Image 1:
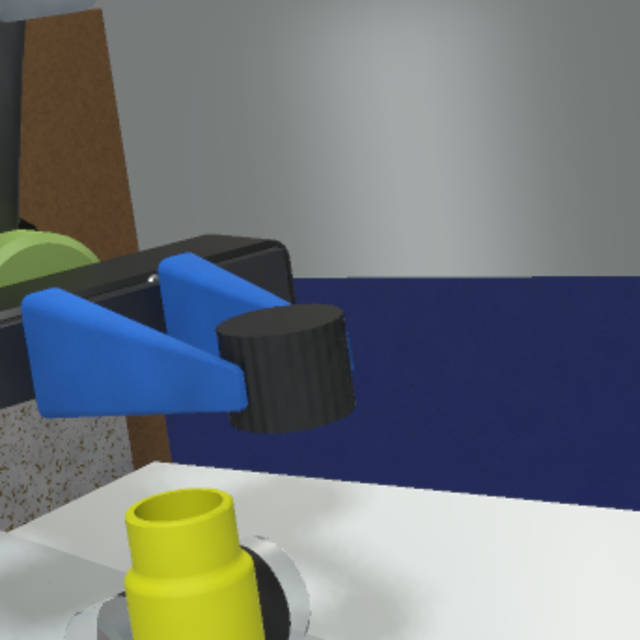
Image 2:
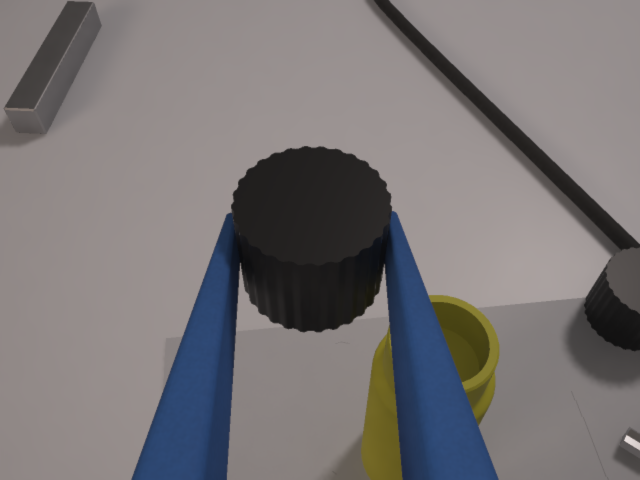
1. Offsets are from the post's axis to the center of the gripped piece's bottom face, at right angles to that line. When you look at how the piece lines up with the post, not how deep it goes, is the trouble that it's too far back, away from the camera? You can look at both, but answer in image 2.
Yes
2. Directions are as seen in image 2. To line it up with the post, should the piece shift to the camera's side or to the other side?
the camera's side
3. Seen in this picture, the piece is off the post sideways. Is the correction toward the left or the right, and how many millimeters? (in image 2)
Toward the right, 31.2 mm
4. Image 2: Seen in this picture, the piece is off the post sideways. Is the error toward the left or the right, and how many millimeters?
Toward the left, 31.2 mm
